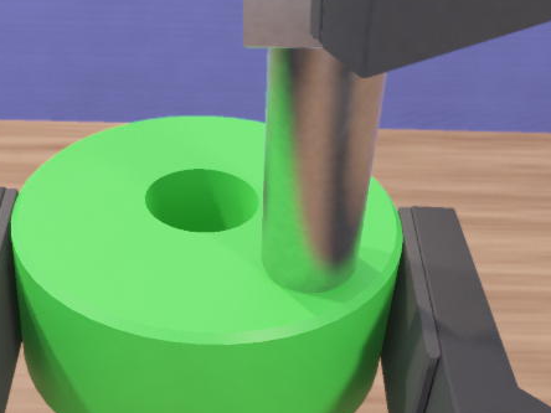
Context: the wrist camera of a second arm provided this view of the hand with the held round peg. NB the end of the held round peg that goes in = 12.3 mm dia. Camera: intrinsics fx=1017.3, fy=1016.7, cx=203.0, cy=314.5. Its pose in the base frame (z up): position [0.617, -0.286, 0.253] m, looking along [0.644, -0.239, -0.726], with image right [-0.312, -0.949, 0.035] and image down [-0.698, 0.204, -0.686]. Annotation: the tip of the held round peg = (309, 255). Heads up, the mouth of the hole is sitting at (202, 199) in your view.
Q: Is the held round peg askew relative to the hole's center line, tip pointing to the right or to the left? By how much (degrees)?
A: Right, 2°
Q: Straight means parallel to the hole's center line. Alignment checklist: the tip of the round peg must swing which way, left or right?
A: left
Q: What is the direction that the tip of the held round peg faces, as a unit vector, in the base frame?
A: [0.08, -0.09, -0.99]
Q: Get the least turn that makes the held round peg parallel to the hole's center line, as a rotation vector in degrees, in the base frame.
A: [7, 11, 0]
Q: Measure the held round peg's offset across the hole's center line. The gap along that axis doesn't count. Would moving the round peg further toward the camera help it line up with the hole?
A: No
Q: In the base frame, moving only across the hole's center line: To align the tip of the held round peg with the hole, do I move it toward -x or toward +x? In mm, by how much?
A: +x, 18 mm
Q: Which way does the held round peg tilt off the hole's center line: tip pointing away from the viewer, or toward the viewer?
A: Away
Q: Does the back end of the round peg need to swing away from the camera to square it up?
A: Yes
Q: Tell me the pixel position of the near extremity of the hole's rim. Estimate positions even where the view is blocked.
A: (196, 232)
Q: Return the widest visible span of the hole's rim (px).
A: 114 px
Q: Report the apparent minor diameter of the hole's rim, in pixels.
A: 63 px
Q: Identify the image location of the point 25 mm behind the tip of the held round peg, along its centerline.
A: (323, 103)
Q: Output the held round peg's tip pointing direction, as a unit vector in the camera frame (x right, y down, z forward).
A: [0.02, 0.60, 0.80]
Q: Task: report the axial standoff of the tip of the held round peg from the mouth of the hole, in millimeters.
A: 2 mm
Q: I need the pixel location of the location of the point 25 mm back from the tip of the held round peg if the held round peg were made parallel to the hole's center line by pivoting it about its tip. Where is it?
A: (332, 74)
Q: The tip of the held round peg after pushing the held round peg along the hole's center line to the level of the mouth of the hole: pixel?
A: (308, 264)
